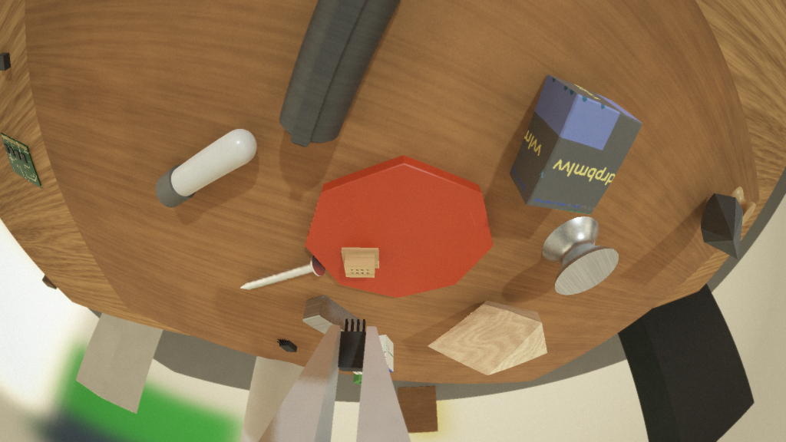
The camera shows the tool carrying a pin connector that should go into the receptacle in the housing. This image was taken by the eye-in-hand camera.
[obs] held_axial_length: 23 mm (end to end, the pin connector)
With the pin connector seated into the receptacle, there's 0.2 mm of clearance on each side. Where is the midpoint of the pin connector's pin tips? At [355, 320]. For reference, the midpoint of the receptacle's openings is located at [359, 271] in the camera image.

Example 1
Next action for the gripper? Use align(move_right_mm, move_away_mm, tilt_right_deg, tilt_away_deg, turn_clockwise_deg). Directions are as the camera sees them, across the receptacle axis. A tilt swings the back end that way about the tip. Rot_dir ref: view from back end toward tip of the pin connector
align(0.1, 0.0, 0, 0, 0)
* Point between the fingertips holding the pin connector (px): [354, 332]
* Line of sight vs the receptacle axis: 54°
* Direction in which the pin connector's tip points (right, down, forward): [0.00, -0.69, 0.73]
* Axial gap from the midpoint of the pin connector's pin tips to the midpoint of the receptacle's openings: 27.0 mm
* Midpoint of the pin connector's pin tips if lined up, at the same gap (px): [355, 320]
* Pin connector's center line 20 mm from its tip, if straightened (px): [352, 363]
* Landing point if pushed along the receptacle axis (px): [359, 272]
